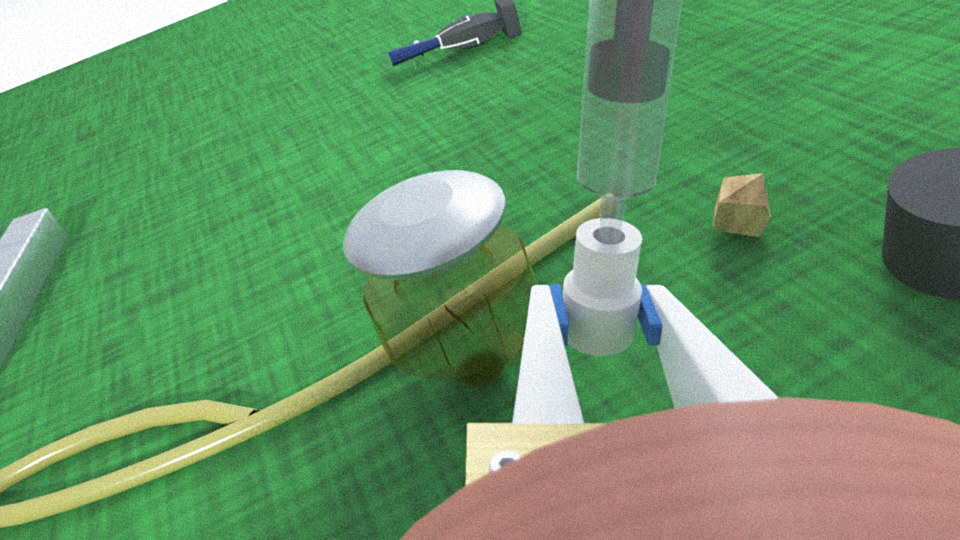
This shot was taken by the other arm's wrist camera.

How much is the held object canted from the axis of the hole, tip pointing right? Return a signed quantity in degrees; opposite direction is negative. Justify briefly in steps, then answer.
Tip at (609, 238)
30 mm back along its center line: (627, 74)
If it were straight, that would be at (630, 75)
The difference has a component of 3.3 px left
At about 6.58 px/mm, that's 3.3 / 6.58 = 0.5 mm
Its tail end leans asin(0.5 / 30) = 1° that way, so its tip points right
Final answer: 1
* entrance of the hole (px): (609, 235)
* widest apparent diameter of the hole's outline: 33 px
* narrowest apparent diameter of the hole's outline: 18 px
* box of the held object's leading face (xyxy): [599, 232, 619, 243]
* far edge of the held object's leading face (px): (610, 232)
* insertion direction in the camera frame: [0.00, 0.81, 0.59]
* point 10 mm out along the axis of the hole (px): (615, 186)

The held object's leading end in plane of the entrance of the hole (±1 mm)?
yes
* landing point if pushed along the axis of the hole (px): (609, 238)
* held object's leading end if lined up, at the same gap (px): (609, 234)
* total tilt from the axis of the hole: 1°
